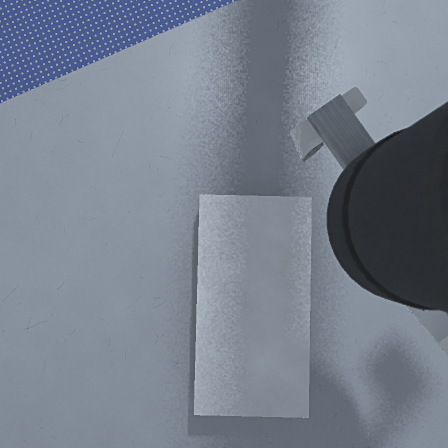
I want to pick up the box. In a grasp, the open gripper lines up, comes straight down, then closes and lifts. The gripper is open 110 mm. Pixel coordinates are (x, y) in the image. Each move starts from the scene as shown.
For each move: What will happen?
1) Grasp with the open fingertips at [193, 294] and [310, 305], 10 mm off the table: It's held firmly, and lifts cleanly.
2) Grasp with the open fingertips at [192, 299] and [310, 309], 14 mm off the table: It's held firmly, and lifts cleanly.
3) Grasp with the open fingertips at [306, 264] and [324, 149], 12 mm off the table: A finger hits the box on the way in.
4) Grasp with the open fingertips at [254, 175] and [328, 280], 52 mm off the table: The fingers miss it, and close on air.
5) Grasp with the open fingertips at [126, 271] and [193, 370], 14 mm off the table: A finger hits the box on the way in.
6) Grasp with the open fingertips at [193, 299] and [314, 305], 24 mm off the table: It's held firmly, and lifts cleanly.
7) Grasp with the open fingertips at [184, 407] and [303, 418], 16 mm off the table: A finger catches its edge, and pushes it aside.
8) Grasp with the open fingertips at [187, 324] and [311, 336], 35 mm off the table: It's held firmly, and lifts cleanly.
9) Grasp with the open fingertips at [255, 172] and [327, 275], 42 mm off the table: It slips out as the fingers close.
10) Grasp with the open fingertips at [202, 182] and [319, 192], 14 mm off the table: A finger catches its edge, and pushes it aside.
